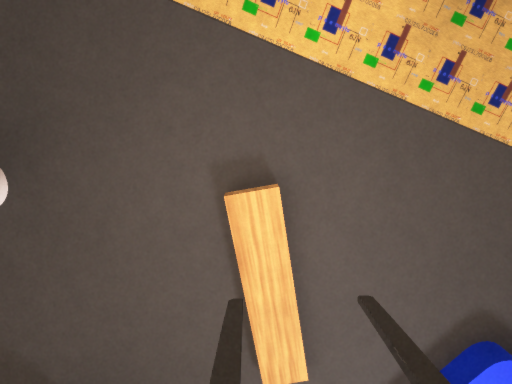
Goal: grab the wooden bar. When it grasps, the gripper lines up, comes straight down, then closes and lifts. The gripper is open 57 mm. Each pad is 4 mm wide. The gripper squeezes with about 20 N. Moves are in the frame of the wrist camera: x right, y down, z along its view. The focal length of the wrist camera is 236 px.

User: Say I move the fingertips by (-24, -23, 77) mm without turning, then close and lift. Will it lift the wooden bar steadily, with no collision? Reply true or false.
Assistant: true

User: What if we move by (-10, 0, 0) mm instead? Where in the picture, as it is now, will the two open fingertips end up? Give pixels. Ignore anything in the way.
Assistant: (223, 301) and (337, 298)

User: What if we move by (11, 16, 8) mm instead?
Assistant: (265, 325) and (372, 322)
